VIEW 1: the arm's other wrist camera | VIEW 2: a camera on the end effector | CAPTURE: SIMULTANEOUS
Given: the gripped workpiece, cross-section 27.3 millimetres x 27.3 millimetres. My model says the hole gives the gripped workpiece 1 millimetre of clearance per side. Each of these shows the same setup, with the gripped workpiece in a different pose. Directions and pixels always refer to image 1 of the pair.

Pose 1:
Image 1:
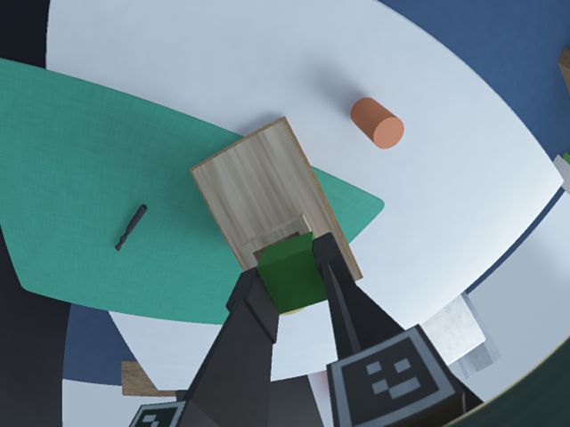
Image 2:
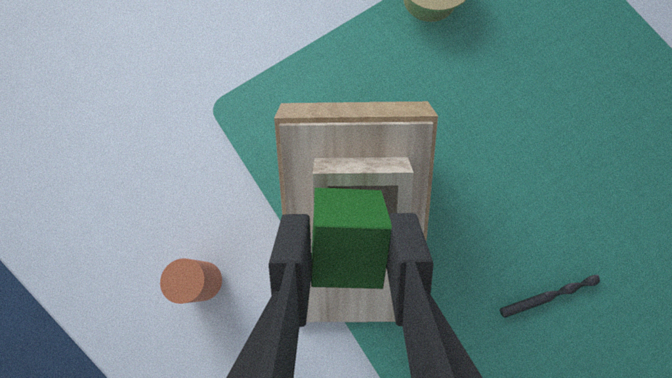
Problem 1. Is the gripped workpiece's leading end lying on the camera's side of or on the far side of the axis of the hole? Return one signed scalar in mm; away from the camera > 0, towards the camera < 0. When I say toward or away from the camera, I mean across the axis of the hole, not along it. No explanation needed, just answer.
-3.4

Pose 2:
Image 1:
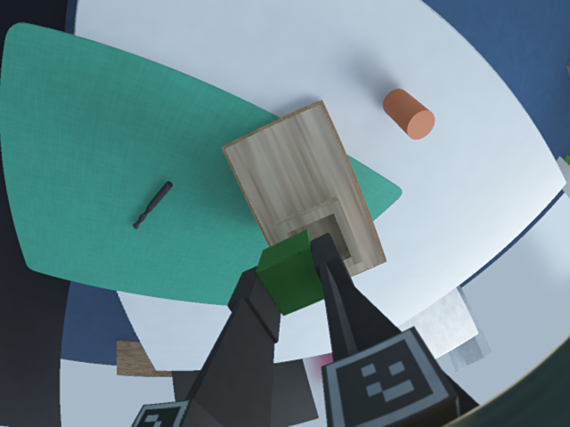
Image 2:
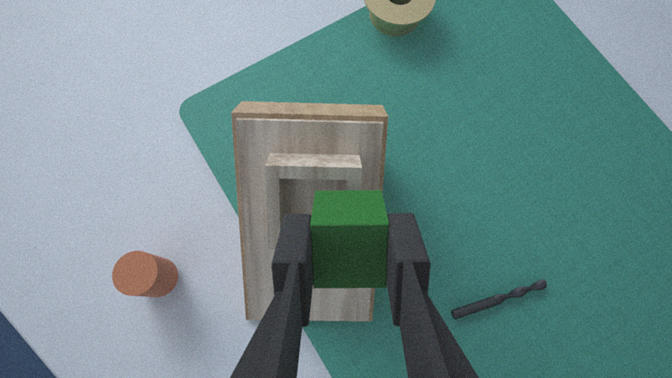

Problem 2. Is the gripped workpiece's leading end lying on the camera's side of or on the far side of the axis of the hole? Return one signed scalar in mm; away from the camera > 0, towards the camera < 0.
4.9

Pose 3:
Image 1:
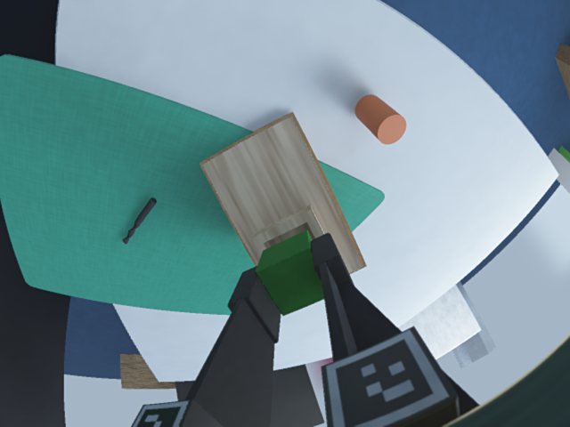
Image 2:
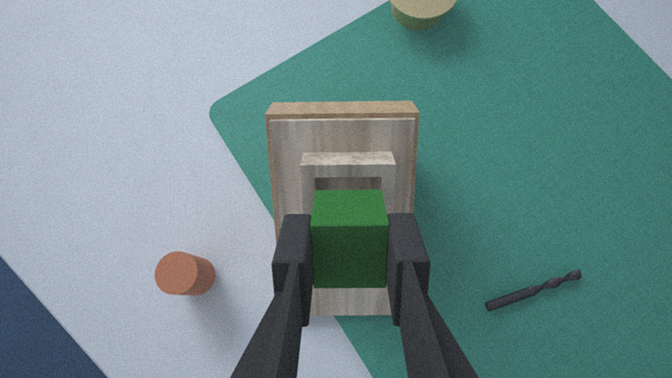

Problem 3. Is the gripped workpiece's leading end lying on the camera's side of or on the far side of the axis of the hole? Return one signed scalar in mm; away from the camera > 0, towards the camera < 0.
0.0

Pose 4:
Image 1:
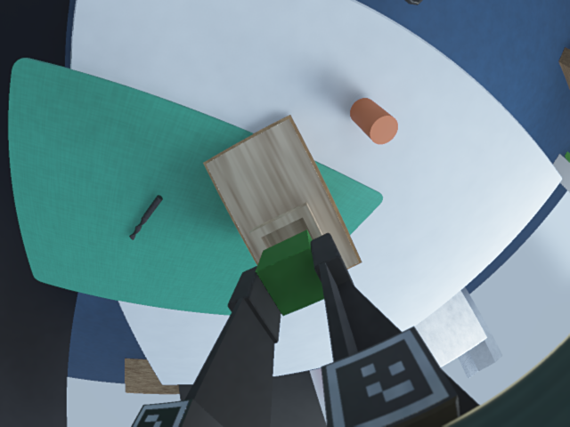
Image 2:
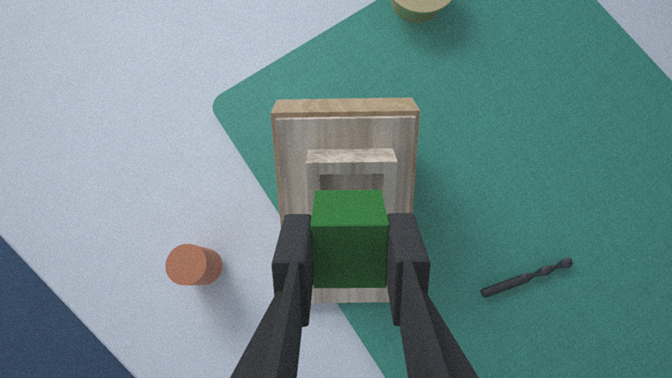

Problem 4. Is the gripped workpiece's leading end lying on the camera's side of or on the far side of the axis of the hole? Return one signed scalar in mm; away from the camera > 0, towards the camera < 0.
1.2

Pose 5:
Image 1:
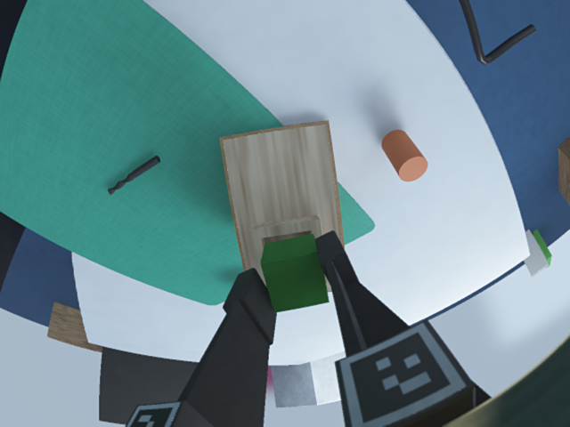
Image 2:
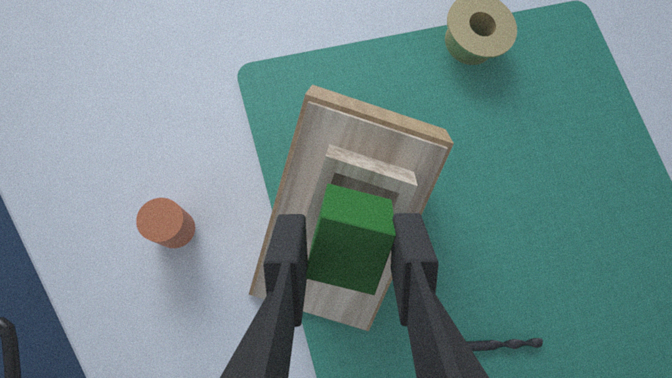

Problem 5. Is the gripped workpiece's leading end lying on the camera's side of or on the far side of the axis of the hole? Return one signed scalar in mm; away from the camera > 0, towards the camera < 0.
-0.6

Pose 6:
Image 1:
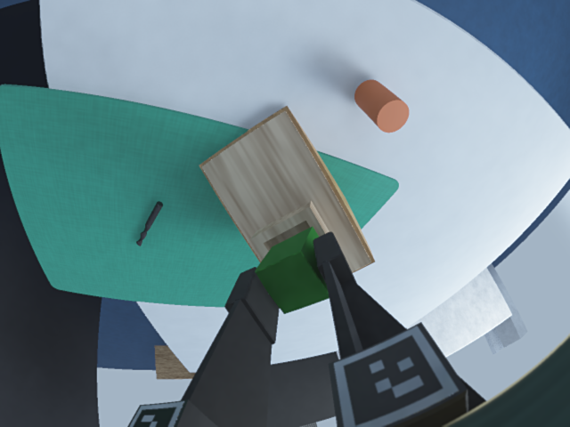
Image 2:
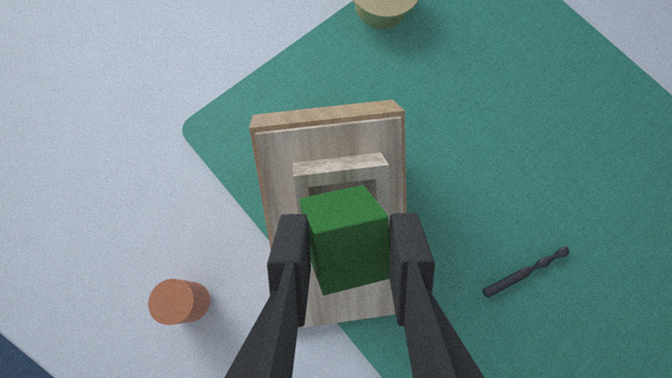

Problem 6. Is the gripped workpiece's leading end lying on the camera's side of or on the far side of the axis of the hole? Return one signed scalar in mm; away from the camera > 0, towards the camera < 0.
-2.3
